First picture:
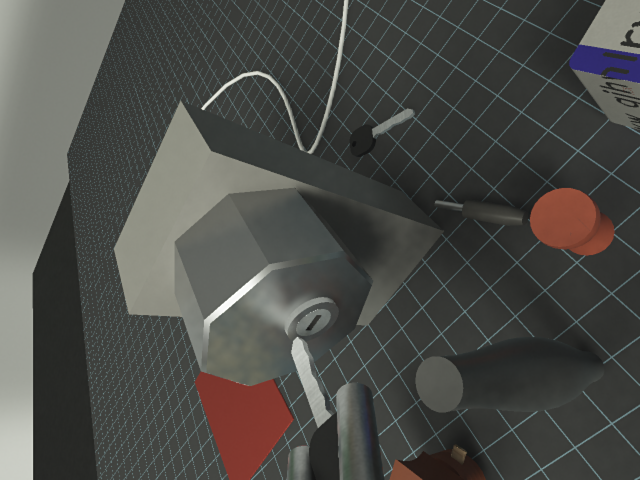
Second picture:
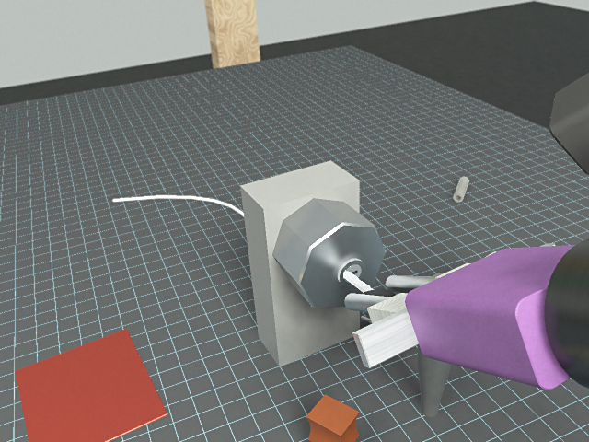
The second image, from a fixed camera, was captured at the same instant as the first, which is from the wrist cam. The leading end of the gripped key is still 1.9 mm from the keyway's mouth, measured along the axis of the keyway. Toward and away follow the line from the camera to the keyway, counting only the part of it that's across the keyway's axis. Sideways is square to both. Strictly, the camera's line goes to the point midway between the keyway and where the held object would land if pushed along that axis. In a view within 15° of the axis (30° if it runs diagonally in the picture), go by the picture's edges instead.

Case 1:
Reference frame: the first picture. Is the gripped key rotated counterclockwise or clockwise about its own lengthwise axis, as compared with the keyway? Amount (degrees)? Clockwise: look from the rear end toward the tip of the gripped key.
9° clockwise

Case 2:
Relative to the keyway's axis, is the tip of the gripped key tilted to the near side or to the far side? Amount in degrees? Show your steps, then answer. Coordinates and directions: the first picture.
If it were straight, the gripped key would be seen about 60° from end-on
It's seen about 54° from end-on
Its rear end leans 60 - 54 = 6° to the near side, so its tip points to the far side
=> 6° to the far side

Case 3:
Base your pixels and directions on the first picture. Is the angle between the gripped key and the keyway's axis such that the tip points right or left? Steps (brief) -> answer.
Tip at [297, 339]
30 mm back along its center line: [329, 423]
If it were straight, that would be at [342, 421]
The difference has a component of 12.0 px left
At about 3.65 px/mm, that's 12.0 / 3.65 = 3.3 mm
Its rear end leans asin(3.3 / 30) = 6° that way, so its tip points right
=> Right

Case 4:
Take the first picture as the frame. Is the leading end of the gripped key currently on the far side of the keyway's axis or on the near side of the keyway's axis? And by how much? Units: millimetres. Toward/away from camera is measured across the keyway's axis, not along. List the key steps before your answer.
The first picture: tip at [297, 339], keyway at [313, 322]
The second picture: tip at [345, 272], keyway at [352, 273]
Let g be the gap along the axis, d the offset away from the first picture's camera, and s the offset to the right in the first picture
s ≈ -7.3 mm
In the first picture it looks 1.9 mm out along the axis: 0.86 g + 0.52 d + 0.02 s = 1.9
In the second picture it looks 2.6 mm across the axis (down is positive): 0.97 d - 0.26 s = 2.6
Solving: g = 1.9 mm, d = 0.7 mm
=> 0.7 mm to the far side

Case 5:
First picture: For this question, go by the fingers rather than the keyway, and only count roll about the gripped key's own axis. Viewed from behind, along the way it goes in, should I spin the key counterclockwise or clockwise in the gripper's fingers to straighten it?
counterclockwise

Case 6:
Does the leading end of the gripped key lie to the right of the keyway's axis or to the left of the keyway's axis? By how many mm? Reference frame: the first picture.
7.3 mm left

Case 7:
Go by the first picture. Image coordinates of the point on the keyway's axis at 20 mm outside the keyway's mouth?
[343, 372]

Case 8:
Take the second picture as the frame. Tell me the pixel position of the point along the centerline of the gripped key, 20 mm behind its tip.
[362, 285]

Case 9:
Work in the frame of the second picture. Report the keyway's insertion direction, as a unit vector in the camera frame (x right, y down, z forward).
[-0.45, -0.43, 0.78]

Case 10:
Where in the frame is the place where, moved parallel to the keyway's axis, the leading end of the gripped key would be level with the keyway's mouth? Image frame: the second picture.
[343, 271]

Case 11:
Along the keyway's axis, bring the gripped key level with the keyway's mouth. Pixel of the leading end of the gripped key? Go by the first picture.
[295, 335]
